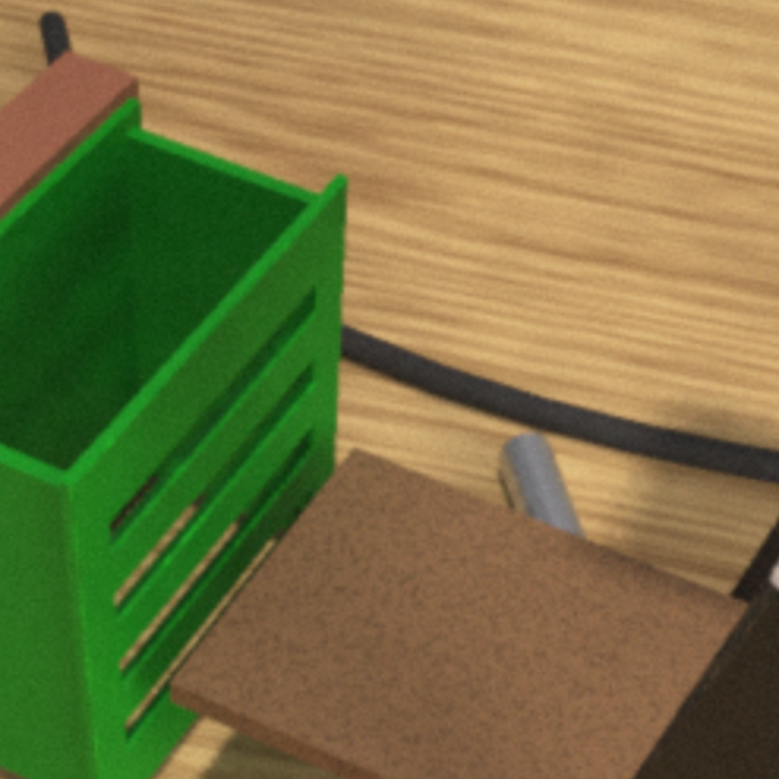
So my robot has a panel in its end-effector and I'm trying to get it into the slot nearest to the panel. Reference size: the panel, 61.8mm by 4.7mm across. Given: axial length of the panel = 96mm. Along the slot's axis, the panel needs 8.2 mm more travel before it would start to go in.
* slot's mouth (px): (223, 550)
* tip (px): (266, 568)
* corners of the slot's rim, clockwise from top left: (313, 426), (313, 450), (124, 685), (122, 662)
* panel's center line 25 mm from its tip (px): (400, 624)
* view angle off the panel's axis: 70 deg
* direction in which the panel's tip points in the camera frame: [-0.89, -0.40, 0.24]
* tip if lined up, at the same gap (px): (265, 568)
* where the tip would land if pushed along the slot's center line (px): (223, 549)
